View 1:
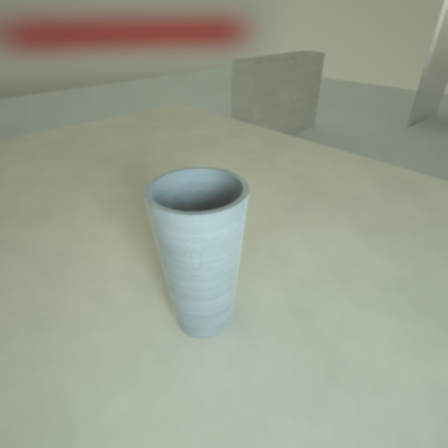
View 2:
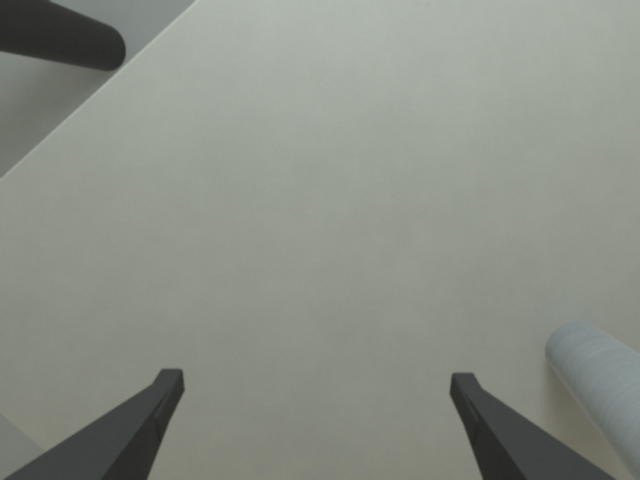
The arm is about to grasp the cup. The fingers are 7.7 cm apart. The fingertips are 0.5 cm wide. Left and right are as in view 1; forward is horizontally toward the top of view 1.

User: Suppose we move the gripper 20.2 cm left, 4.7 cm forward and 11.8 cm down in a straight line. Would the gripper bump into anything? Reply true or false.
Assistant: true
